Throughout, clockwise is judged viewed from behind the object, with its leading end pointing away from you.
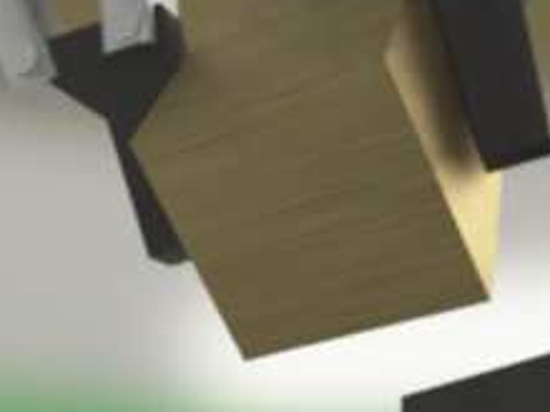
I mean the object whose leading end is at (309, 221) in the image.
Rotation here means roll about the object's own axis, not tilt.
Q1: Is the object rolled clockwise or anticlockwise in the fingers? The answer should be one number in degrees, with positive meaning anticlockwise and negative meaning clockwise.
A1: -5
